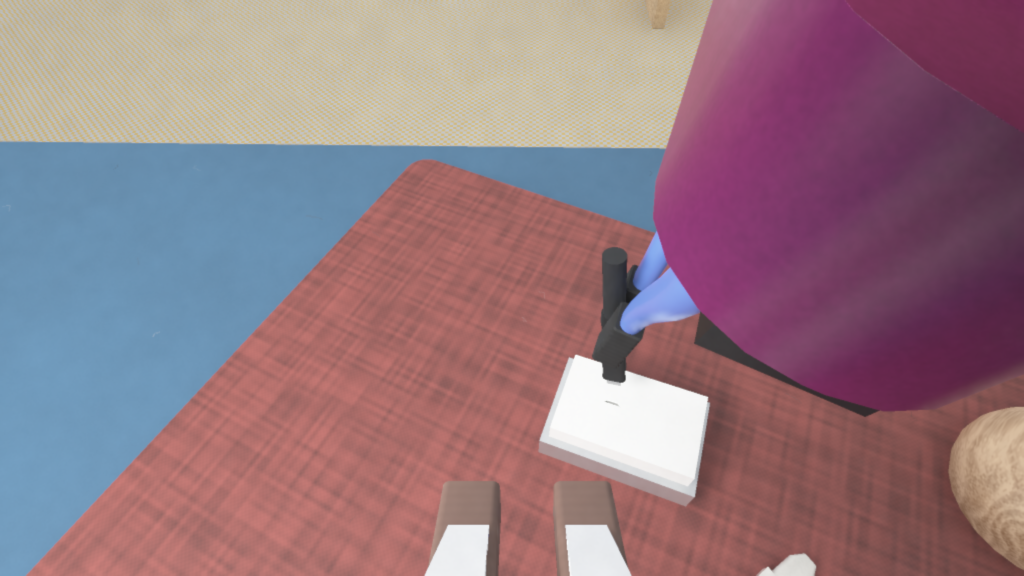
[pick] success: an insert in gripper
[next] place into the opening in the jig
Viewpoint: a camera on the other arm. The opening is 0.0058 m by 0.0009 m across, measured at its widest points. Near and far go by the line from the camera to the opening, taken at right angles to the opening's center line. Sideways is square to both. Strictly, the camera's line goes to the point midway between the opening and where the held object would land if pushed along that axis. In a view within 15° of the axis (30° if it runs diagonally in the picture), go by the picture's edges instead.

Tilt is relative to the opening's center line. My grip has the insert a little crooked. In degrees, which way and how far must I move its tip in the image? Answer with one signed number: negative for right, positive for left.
8.4°
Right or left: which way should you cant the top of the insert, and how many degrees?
Right, 8.4 degrees
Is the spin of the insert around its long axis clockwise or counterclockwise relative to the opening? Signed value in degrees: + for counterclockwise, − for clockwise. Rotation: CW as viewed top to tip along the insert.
3.2
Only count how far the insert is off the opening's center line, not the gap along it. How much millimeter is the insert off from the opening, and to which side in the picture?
1.7 mm to the left
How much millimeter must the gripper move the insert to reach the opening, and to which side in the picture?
1.7 mm to the right
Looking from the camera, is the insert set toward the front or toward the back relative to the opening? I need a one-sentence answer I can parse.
It is set toward the back.
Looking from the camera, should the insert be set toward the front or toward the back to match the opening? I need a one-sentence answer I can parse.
It should be set toward the front.
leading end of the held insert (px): (613, 384)
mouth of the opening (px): (612, 402)
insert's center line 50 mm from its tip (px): (614, 296)
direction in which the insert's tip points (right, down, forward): [0.15, 0.64, 0.75]
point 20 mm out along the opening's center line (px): (621, 377)
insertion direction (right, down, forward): [0.01, 0.60, 0.80]
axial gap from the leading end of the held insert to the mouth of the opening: 10.2 mm
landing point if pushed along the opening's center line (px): (609, 396)
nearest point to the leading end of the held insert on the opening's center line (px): (616, 390)
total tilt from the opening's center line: 8.4°
